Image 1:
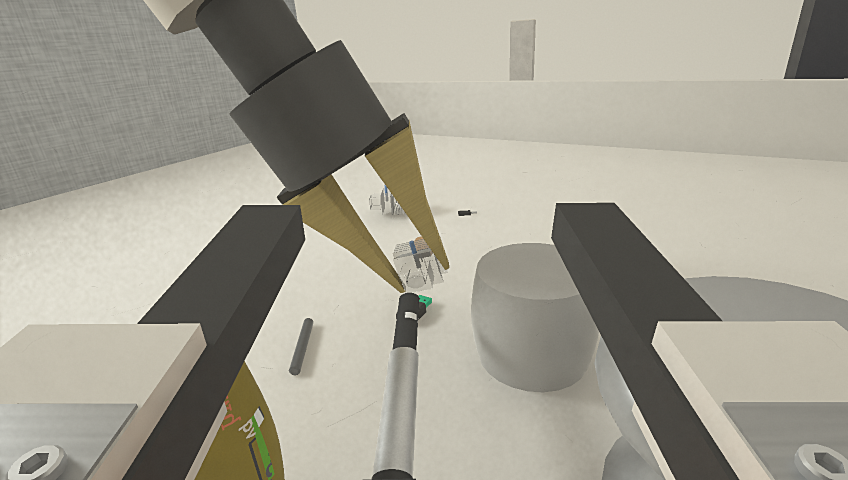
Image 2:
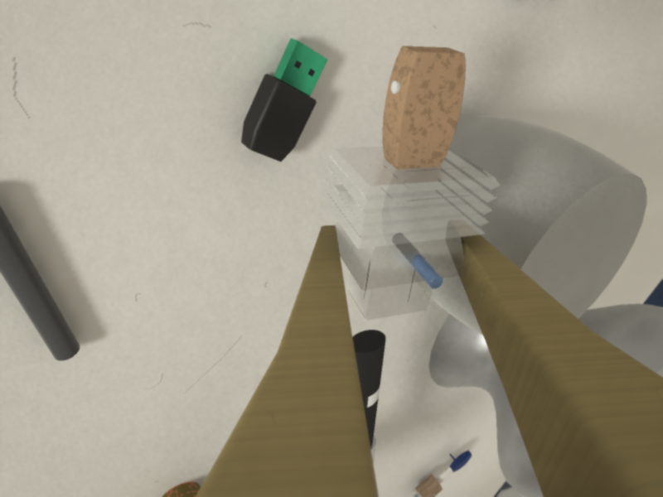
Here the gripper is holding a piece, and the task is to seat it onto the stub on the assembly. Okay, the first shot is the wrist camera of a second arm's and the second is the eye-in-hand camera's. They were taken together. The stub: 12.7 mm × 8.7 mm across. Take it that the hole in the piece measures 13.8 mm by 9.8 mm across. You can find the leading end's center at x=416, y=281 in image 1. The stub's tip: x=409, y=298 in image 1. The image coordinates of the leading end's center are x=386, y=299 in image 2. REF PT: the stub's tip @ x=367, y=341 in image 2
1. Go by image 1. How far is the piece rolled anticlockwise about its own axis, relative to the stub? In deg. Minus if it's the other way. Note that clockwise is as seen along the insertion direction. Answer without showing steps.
-12

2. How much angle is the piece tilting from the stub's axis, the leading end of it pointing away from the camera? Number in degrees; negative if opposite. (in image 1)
0

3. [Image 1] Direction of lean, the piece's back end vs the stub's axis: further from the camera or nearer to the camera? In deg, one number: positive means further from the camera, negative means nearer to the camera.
0

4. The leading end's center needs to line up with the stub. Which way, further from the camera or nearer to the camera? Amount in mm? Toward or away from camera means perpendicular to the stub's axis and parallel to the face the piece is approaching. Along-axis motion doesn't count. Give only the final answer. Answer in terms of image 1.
further, 2.6 mm

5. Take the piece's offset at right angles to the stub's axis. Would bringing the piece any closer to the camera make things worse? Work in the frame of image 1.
Yes

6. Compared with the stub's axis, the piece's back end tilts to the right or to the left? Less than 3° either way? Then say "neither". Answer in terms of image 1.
right

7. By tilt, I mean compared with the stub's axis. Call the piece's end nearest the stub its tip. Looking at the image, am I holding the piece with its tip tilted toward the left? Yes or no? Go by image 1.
Yes

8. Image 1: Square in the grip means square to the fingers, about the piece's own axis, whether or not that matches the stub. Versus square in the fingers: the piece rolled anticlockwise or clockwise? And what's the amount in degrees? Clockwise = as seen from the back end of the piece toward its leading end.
anticlockwise, 16°
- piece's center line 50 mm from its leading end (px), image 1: x=423, y=248
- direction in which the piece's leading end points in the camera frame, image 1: [-0.09, 0.42, -0.90]
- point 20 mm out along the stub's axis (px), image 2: x=372, y=291
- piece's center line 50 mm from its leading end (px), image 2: x=418, y=129
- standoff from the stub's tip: 16.9 mm
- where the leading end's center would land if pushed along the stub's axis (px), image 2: x=381, y=340
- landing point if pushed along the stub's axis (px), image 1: x=415, y=295
